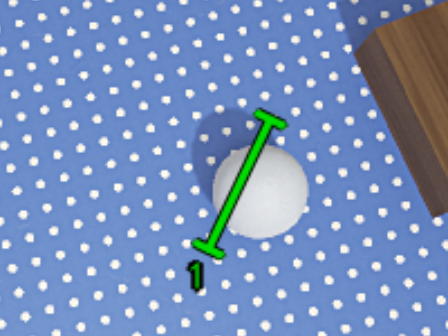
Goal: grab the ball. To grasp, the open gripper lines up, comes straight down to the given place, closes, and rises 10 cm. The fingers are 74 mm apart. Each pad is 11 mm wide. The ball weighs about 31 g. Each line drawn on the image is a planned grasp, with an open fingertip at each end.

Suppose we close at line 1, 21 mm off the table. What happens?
It's held firmly, and lifts cleanly.
